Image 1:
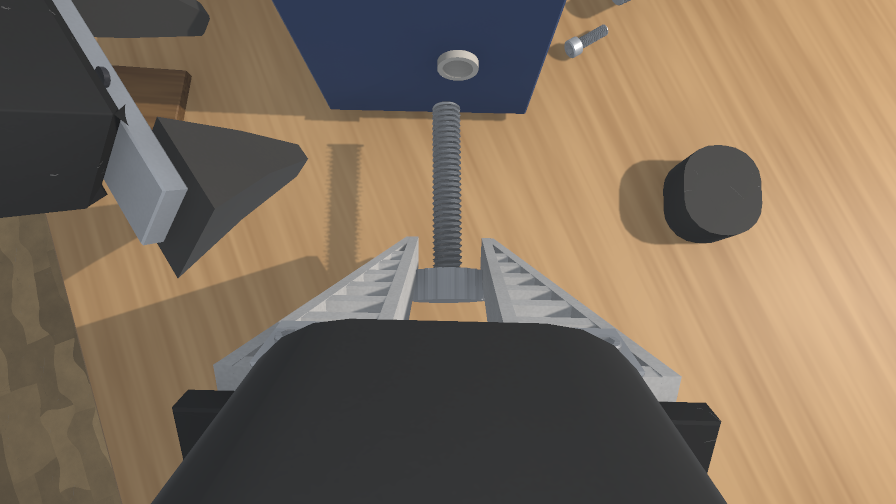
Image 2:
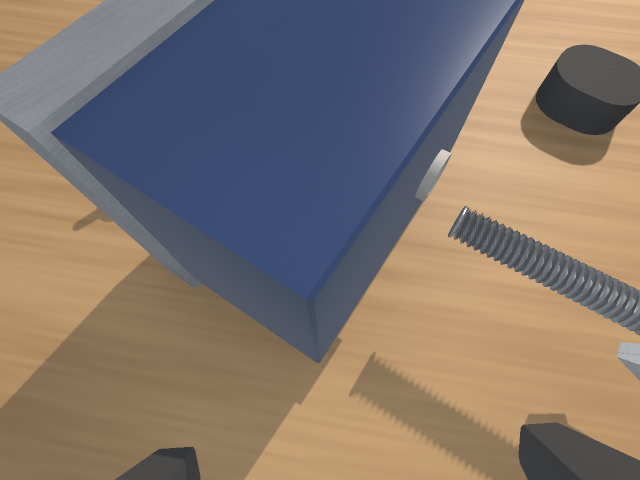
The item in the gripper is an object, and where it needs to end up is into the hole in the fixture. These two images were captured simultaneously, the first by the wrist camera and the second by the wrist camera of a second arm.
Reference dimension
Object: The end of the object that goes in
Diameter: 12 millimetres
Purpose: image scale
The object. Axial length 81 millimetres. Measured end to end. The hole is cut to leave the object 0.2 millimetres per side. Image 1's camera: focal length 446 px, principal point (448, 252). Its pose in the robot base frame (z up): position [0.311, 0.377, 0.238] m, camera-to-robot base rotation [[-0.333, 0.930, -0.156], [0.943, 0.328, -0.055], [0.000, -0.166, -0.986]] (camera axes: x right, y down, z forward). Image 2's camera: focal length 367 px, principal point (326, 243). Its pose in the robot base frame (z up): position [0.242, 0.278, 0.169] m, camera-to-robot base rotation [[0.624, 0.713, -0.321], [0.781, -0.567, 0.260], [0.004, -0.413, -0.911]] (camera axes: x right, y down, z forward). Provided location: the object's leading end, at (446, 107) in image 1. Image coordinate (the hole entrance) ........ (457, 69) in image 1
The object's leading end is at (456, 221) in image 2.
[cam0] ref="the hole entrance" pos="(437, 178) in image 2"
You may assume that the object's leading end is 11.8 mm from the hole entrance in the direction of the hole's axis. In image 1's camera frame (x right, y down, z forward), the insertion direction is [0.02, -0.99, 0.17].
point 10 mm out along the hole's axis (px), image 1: (457, 92)
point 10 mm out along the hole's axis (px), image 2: (466, 193)
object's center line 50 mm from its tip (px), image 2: (612, 299)
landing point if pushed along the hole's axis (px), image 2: (423, 203)
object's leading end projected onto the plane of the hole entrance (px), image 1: (446, 81)
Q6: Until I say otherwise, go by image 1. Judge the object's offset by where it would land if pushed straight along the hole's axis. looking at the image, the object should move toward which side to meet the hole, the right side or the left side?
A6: the right side
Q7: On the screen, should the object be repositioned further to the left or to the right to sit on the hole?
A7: It should be repositioned further to the right.
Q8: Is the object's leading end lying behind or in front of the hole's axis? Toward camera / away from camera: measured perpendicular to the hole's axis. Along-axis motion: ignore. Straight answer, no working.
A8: behind
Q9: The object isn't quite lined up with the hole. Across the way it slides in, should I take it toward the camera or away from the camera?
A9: toward
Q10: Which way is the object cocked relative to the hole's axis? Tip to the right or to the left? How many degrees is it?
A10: left, 2°
